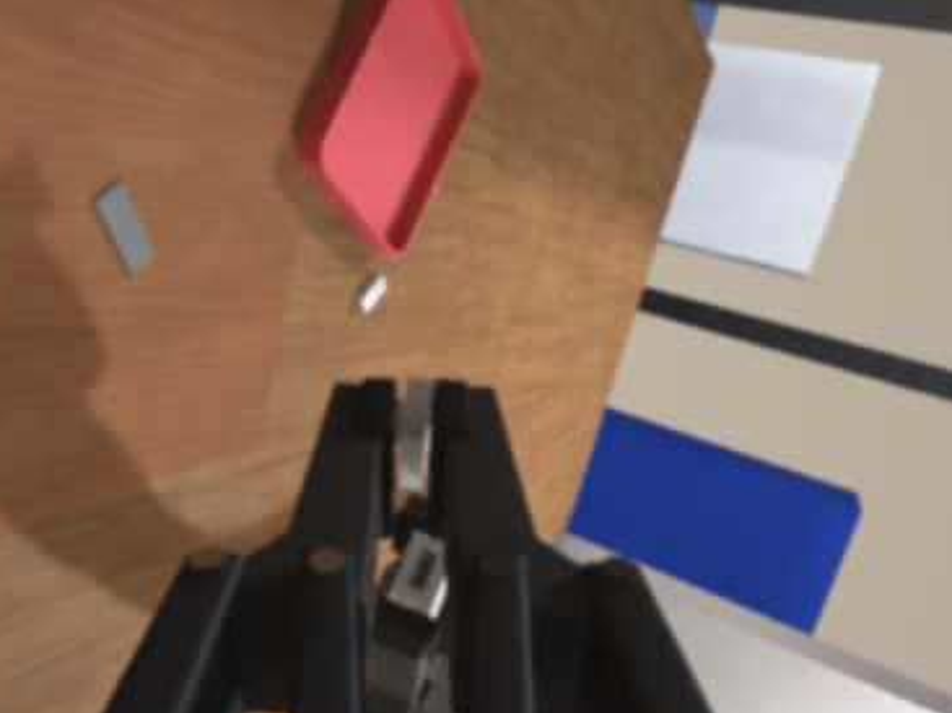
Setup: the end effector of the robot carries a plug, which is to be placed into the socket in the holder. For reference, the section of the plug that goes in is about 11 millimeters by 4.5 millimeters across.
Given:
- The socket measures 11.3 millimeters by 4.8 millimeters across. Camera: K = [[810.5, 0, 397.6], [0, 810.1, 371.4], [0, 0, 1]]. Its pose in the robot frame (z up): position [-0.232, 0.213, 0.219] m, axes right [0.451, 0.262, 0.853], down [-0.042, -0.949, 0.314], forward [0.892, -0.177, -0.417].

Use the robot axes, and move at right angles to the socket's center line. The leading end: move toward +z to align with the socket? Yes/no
yes
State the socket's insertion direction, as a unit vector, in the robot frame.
[0.73, -0.65, -0.19]
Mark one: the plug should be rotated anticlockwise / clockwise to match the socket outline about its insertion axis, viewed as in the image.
clockwise
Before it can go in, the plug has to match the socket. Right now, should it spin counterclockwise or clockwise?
clockwise
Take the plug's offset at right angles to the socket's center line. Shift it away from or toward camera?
Toward
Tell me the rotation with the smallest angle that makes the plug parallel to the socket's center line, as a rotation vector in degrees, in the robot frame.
[0, 0, 0]
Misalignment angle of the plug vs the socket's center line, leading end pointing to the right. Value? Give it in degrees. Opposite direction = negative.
0
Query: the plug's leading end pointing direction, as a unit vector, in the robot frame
[0.73, -0.65, -0.19]
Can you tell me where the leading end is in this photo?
x=414, y=464
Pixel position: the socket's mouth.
x=422, y=569
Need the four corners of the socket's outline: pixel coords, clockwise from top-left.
x=422, y=547, x=438, y=554, x=423, y=592, x=406, y=585
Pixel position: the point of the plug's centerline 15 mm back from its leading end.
x=415, y=430
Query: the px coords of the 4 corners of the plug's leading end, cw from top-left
x=407, y=439, x=428, y=442, x=421, y=490, x=399, y=487
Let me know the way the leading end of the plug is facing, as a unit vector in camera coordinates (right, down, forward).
[0.00, 0.53, 0.85]
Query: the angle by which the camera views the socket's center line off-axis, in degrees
18°
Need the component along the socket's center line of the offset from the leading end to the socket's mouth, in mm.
62 mm
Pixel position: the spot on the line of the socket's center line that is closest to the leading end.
x=430, y=473
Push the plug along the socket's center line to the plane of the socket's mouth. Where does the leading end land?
x=410, y=562
